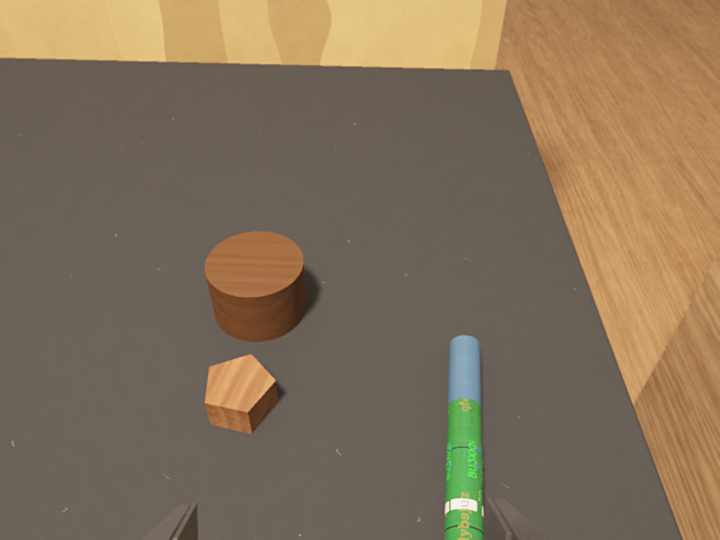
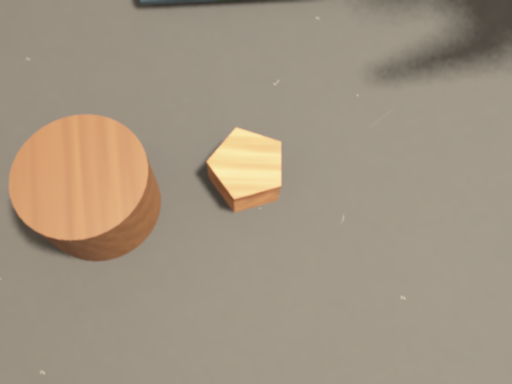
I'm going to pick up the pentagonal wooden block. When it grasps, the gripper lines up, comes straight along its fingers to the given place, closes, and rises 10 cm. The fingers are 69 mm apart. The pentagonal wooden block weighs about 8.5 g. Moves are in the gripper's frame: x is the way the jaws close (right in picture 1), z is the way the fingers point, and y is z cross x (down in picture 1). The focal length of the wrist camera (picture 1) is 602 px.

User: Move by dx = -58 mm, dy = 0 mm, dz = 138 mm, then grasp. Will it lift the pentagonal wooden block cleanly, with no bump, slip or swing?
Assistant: No.

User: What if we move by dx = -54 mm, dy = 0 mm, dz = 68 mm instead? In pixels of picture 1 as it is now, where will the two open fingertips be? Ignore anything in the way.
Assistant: (87, 433) and (286, 430)
